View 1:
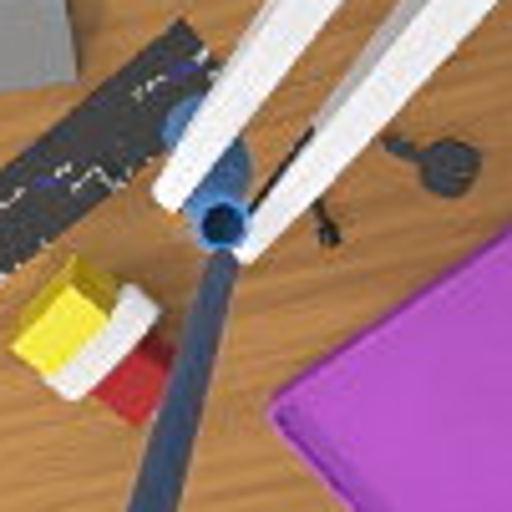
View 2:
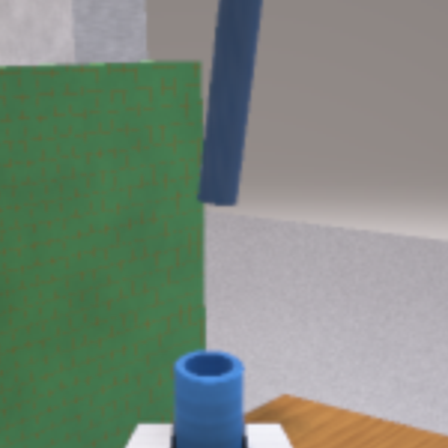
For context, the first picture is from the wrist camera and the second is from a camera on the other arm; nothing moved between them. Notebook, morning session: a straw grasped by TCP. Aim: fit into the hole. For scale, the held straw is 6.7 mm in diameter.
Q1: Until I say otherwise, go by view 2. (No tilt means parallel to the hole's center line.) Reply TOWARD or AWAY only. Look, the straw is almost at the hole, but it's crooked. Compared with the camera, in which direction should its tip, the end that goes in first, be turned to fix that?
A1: AWAY

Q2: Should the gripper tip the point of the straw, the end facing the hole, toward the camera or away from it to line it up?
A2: Away from it

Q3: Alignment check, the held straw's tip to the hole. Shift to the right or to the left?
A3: Left

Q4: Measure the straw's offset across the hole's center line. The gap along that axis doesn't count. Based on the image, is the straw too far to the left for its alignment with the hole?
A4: No

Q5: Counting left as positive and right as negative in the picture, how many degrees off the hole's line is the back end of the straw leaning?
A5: -6.5°

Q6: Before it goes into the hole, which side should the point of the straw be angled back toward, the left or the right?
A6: It should be angled back toward the right.

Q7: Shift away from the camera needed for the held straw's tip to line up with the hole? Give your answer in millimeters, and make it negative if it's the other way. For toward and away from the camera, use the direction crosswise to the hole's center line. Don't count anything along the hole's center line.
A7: -1

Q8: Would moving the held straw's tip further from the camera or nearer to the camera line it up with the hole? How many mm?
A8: Nearer, 1 mm

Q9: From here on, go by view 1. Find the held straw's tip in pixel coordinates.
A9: (222, 264)

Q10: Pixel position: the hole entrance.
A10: (222, 225)

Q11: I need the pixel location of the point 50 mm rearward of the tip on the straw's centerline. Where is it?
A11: (198, 346)

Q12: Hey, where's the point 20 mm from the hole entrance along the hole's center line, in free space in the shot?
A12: (227, 250)

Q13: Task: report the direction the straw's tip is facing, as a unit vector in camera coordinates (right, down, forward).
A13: [0.14, -0.47, 0.87]

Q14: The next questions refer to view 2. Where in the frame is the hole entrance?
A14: (209, 364)

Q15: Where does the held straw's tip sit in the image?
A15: (217, 201)

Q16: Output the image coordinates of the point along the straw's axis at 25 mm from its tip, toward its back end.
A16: (236, 38)

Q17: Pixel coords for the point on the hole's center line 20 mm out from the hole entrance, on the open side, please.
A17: (209, 261)

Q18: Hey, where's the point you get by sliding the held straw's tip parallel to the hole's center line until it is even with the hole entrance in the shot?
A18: (216, 362)

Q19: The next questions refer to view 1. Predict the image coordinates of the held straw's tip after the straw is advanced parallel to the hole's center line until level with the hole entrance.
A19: (214, 225)
